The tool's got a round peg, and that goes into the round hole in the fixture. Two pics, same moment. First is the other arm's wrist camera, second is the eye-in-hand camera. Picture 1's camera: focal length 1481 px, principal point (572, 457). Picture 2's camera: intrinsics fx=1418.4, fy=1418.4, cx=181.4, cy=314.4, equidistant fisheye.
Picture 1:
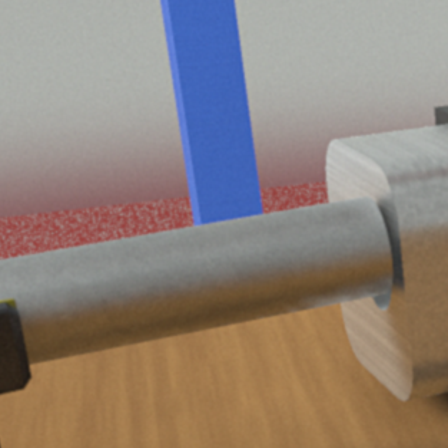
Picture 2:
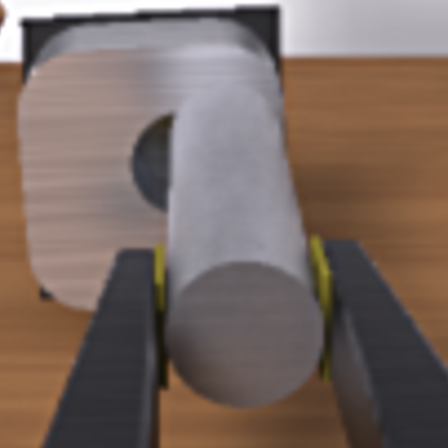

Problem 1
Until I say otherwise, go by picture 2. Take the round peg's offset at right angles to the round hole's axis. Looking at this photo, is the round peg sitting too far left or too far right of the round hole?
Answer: It's sitting too far right.
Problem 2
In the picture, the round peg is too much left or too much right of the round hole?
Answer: Too much right
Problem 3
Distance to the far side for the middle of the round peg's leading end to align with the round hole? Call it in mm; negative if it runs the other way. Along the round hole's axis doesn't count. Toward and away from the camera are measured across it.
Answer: 5
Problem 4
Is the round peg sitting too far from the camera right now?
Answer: No
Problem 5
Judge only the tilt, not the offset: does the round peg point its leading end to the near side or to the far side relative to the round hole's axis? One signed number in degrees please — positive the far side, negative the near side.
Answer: -1
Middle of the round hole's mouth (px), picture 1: (374, 262)
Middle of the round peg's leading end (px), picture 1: (376, 245)
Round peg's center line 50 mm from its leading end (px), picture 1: (124, 292)
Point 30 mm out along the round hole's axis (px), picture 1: (232, 286)
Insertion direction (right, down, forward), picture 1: [0.90, -0.21, 0.38]
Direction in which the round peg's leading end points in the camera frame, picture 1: [0.91, -0.23, 0.36]
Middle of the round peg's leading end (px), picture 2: (225, 135)
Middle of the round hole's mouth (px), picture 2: (185, 164)
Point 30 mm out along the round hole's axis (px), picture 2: (187, 213)
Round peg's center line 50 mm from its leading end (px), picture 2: (234, 227)
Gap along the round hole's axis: 2 mm
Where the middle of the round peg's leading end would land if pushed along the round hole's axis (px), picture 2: (225, 133)
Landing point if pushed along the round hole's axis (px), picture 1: (384, 244)
